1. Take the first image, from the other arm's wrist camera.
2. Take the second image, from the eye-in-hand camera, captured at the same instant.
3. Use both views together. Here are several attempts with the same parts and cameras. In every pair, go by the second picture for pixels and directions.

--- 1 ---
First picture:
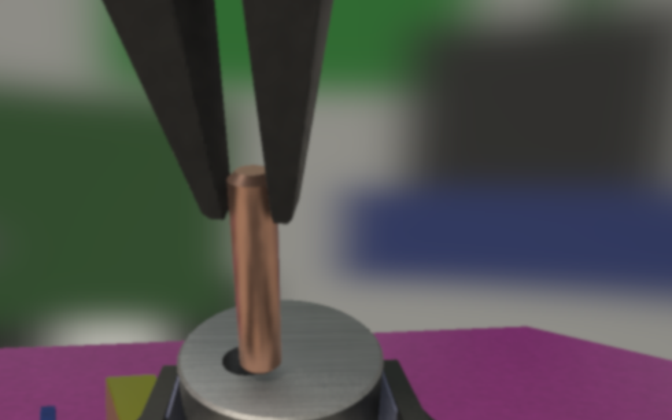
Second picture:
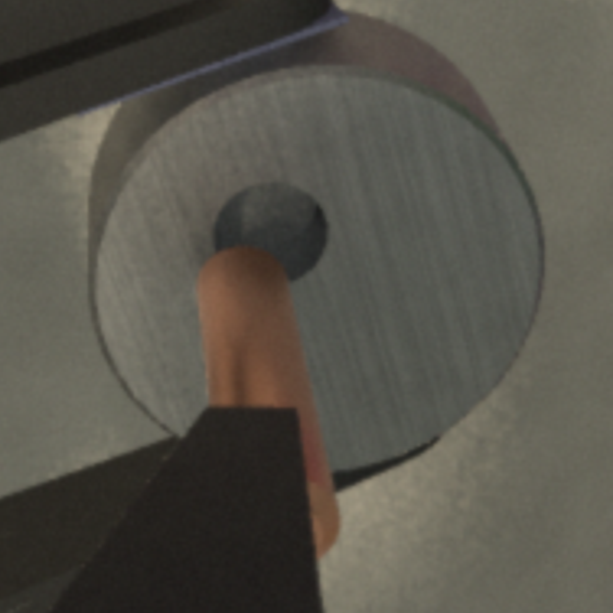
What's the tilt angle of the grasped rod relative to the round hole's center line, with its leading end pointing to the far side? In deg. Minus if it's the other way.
0
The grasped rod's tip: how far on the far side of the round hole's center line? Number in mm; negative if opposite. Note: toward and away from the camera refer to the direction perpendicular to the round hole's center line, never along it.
3.1

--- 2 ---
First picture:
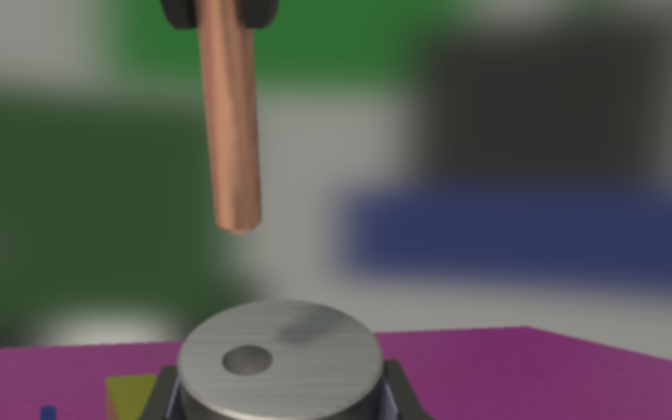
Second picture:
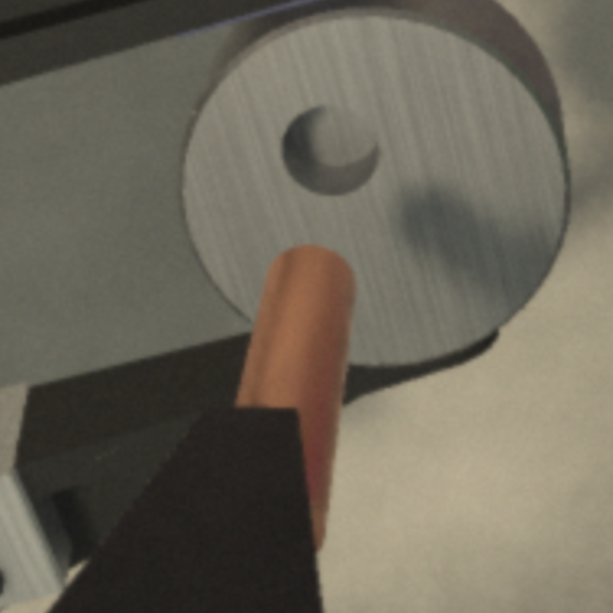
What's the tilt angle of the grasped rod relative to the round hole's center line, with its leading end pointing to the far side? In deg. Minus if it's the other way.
0
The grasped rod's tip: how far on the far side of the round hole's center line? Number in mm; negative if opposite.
-0.1

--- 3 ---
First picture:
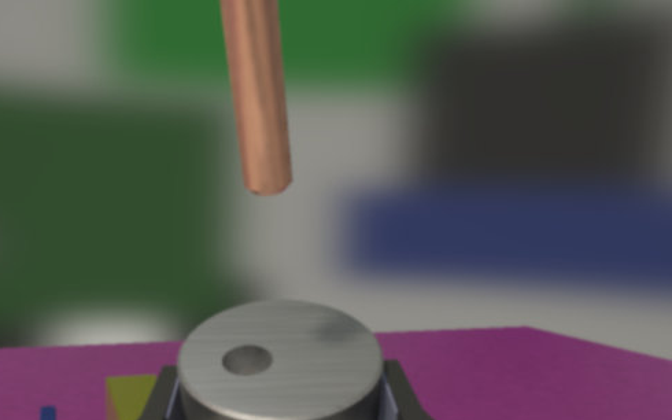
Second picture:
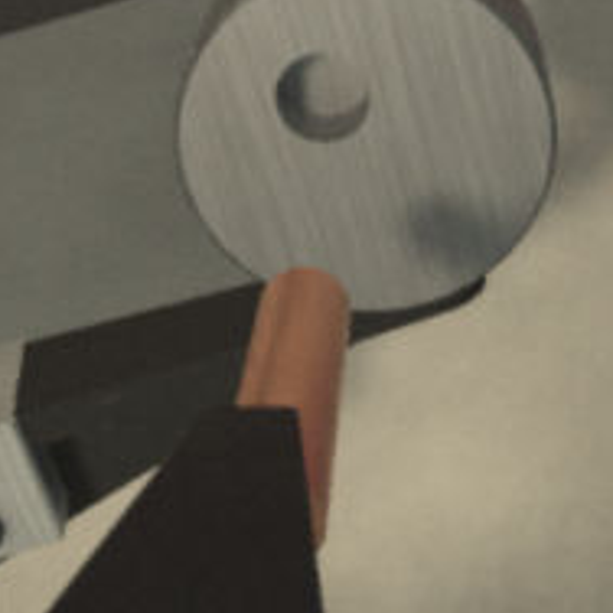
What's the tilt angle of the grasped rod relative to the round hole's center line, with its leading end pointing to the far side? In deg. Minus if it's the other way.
4
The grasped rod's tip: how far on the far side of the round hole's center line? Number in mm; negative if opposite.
5.3

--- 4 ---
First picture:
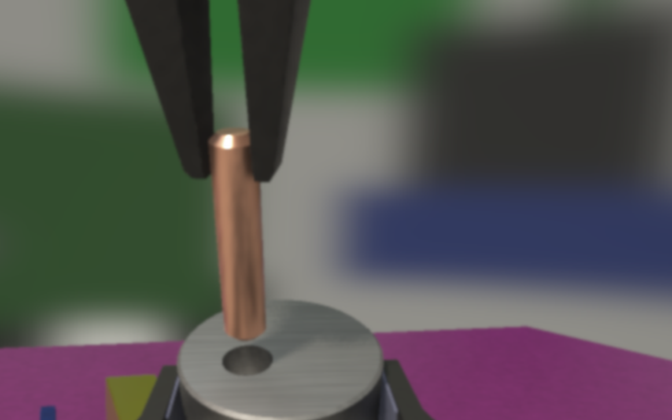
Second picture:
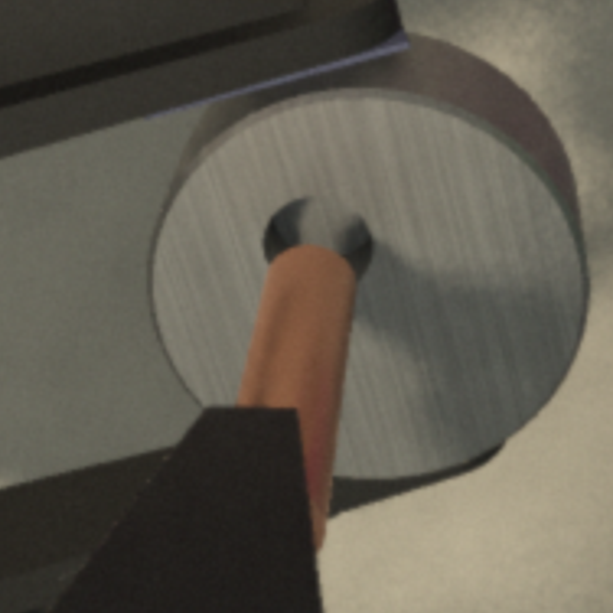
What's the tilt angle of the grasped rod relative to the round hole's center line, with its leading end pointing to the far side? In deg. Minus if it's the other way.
0
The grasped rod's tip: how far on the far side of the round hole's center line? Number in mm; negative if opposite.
0.0

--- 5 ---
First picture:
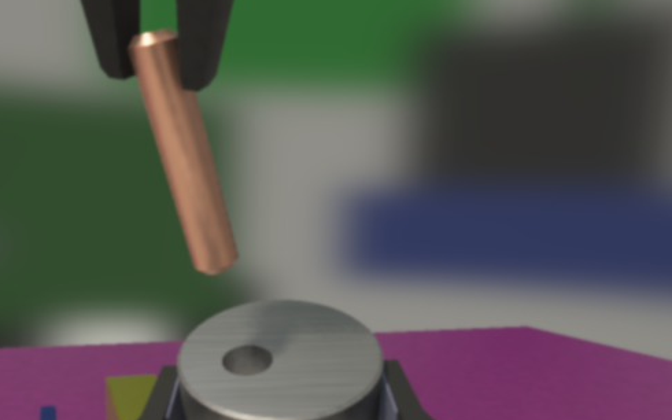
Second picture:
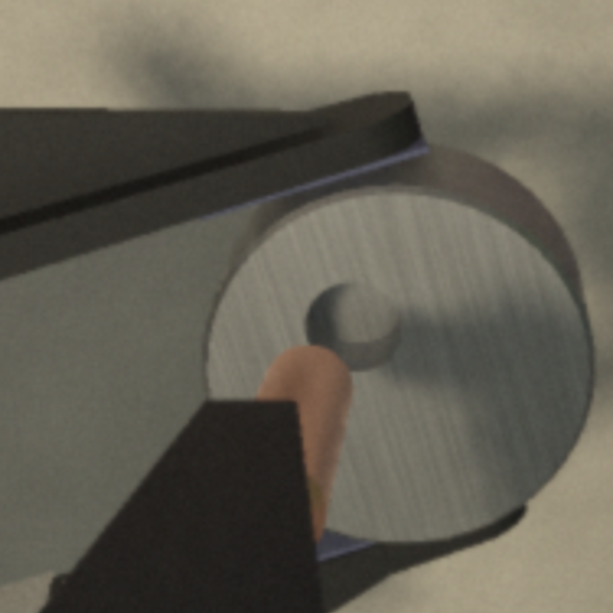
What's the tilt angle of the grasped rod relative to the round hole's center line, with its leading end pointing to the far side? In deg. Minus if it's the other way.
11
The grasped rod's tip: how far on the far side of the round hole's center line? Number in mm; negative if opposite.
-2.8

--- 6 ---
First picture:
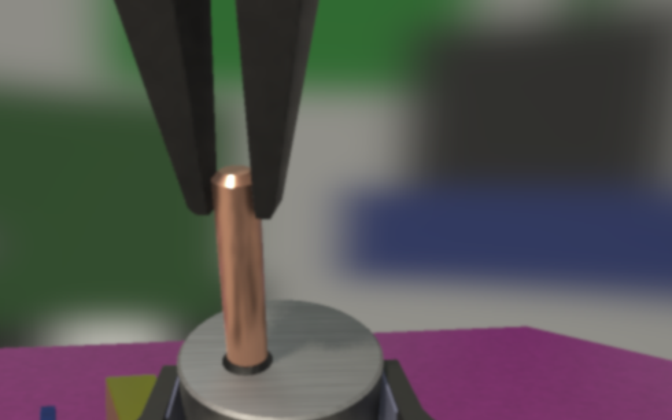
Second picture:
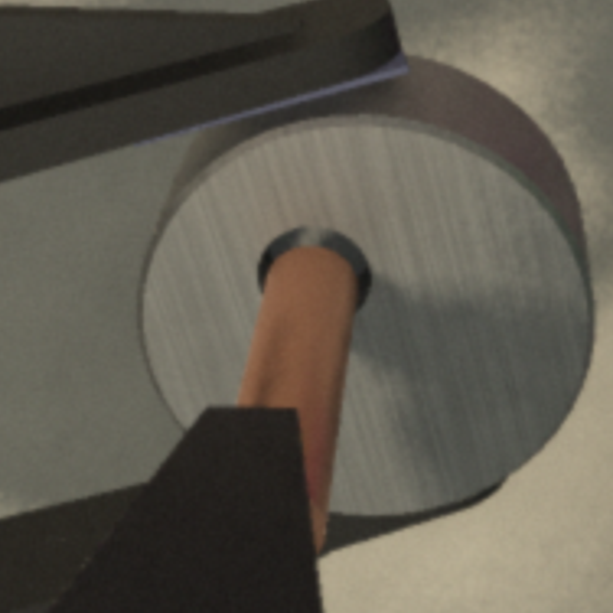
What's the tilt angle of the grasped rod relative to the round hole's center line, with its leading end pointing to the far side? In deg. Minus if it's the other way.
0
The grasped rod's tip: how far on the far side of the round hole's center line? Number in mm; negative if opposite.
0.1
